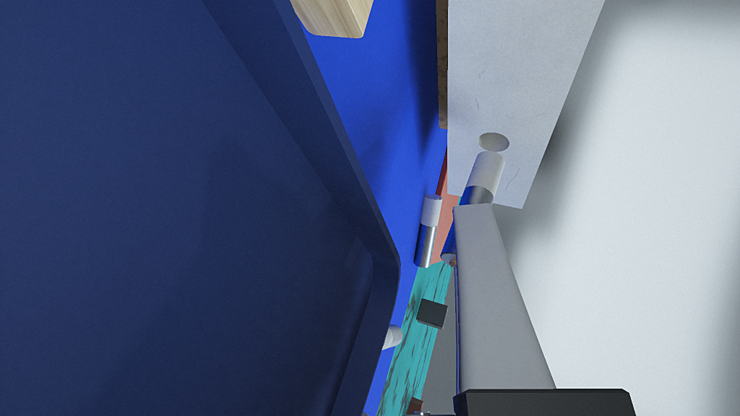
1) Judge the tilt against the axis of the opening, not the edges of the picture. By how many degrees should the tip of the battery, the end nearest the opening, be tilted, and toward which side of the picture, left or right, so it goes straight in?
4° to the left

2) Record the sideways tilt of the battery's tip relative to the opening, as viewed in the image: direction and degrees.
Right, 4°

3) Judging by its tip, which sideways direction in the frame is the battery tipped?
Right

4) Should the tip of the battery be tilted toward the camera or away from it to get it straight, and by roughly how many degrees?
Toward the camera, 5°

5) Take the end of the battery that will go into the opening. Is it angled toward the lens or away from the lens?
Away from the lens

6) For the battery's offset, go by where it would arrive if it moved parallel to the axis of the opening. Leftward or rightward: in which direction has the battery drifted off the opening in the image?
Rightward

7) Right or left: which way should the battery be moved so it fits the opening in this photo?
left
